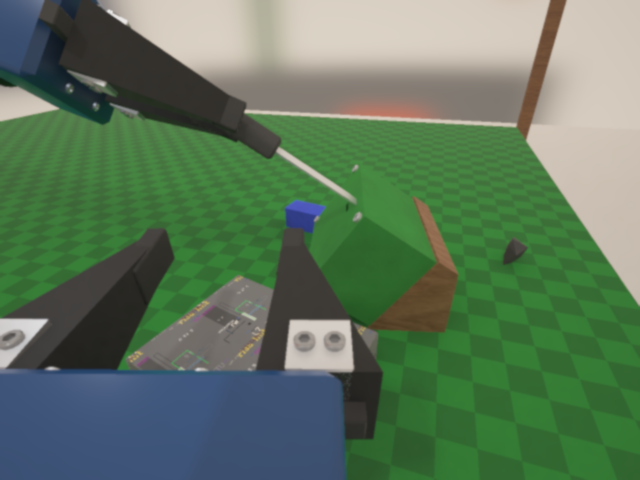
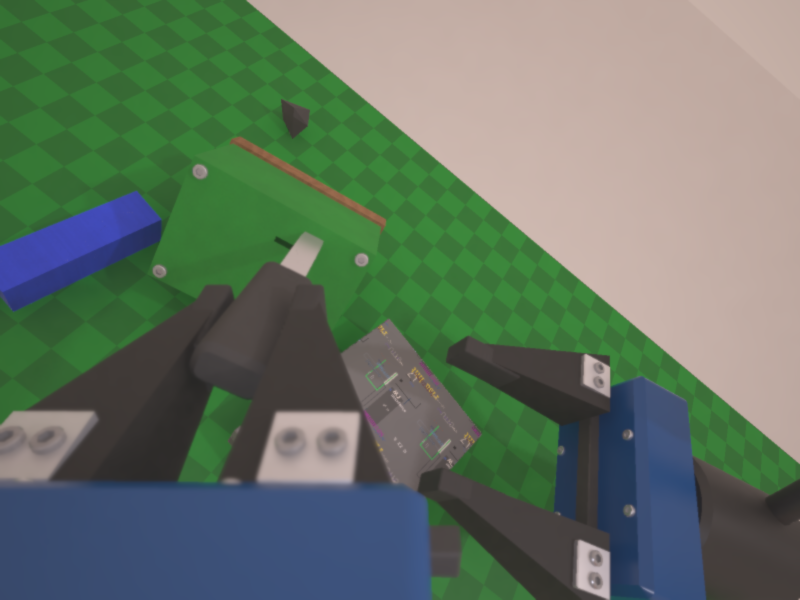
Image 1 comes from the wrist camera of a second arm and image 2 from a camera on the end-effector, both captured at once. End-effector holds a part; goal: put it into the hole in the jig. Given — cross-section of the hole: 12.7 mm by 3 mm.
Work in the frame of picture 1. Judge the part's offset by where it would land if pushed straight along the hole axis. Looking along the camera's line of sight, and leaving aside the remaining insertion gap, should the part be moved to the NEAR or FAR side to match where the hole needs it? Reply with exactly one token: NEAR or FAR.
FAR

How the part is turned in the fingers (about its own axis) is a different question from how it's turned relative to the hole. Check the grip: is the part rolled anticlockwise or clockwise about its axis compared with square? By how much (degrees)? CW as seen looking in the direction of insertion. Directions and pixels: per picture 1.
29° clockwise
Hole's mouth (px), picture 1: (347, 207)
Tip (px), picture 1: (356, 202)
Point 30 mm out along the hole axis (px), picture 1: (312, 184)
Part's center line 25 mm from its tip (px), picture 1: (325, 182)
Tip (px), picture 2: (314, 236)
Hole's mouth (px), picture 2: (286, 244)
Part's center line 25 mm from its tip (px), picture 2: (304, 251)
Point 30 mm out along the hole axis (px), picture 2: (271, 263)
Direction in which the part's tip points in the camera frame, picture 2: [0.02, -0.39, 0.92]
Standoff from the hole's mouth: 0.1 mm
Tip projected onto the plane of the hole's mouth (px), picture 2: (314, 236)
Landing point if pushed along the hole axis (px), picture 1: (356, 202)

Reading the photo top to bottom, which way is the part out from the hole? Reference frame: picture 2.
Toward the top

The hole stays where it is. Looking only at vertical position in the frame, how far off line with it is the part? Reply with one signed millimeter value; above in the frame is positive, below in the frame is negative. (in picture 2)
+4.2 mm
